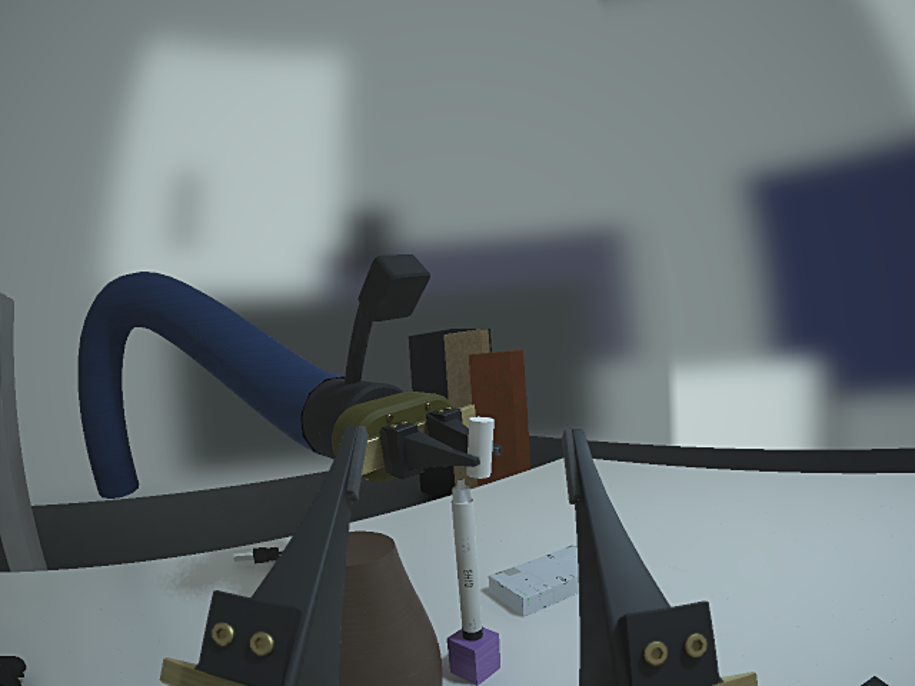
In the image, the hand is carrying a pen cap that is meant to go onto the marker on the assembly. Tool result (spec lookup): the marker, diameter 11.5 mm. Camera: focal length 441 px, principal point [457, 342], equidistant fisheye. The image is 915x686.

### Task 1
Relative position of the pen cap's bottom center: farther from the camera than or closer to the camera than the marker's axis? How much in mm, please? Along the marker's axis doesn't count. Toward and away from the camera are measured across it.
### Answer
Can't tell exactly from this view: somewhere between 5.0 mm closer and 9.0 mm farther. A closer look or another angle would help.
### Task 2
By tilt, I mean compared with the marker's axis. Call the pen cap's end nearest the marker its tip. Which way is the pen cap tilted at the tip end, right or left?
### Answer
Left
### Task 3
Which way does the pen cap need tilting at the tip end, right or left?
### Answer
Right
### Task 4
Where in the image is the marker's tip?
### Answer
[460, 479]
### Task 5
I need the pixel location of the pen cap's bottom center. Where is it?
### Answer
[478, 474]
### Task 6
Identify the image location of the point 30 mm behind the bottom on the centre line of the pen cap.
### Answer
[481, 427]
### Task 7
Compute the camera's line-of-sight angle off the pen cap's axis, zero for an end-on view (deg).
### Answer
71.2°
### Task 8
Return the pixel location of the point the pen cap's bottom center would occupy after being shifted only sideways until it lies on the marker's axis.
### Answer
[460, 475]
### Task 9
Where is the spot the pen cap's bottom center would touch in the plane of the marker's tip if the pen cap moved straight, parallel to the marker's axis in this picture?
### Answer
[478, 478]
